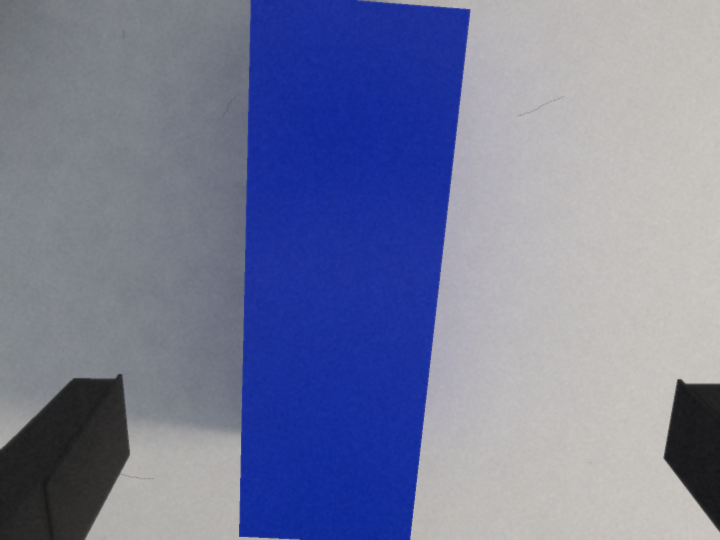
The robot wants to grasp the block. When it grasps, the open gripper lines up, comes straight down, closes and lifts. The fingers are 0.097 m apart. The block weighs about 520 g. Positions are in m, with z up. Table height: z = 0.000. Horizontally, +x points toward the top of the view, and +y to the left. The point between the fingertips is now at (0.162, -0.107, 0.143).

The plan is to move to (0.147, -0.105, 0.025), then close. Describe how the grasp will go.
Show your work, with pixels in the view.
Open fingertips: (231, 280) and (511, 283)
Their height above the table: 0.025 m
Way in: clear.
The fingers overlap it by 0.037 m from their tips.
Width at the pads: 0.056 m
Once gripped, the pads press on it head-on.
Weight: about 520 g
Center of mass: (341, 272), 0.006 m horizontally from the middle of where it's gripped
The pads can hold that.
Answer: It's held firmly, and lifts cleanly.

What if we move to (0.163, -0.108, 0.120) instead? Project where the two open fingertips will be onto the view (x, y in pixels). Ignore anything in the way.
(166, 355) and (630, 360)
